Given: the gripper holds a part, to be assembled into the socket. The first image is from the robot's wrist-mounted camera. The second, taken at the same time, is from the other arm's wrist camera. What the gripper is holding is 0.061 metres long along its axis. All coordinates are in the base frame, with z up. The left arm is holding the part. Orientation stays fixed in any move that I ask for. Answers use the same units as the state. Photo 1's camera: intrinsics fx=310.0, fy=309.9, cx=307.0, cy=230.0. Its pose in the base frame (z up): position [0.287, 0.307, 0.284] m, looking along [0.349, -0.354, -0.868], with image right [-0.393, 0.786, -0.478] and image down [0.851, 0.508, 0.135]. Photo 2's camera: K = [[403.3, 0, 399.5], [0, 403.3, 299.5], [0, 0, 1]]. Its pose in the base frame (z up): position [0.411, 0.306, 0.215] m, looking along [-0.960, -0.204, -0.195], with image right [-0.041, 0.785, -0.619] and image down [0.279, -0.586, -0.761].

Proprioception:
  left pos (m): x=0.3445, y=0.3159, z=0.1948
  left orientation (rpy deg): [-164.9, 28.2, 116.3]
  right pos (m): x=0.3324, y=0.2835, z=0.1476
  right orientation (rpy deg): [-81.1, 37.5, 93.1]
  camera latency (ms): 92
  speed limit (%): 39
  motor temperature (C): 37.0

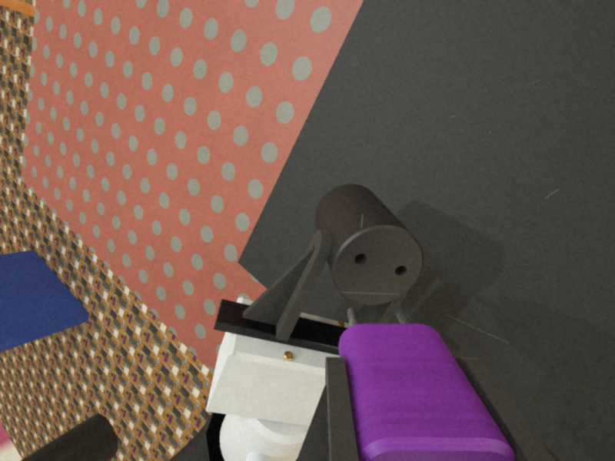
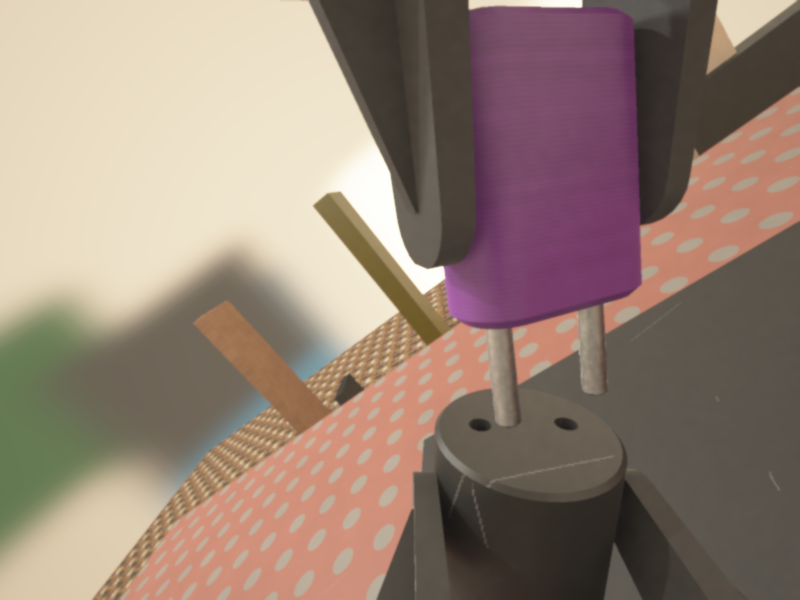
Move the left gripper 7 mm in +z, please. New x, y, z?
x=0.3445, y=0.3159, z=0.2018
